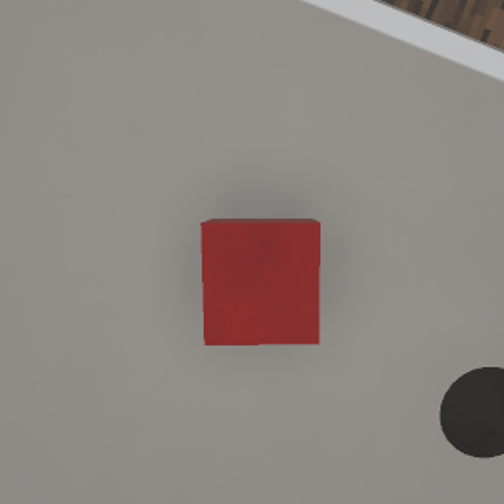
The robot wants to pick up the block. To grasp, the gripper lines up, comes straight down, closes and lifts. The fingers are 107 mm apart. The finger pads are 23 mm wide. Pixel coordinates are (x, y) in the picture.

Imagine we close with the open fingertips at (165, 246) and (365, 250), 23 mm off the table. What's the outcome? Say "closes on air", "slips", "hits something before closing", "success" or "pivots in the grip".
success
